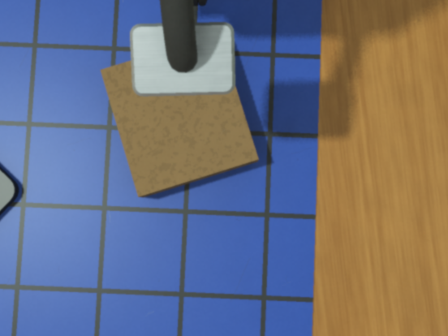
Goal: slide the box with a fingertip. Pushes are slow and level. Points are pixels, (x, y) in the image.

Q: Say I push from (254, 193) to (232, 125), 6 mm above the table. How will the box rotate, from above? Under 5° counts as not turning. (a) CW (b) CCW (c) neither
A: b

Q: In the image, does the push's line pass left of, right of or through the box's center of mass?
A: Right of it

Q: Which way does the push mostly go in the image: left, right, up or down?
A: up
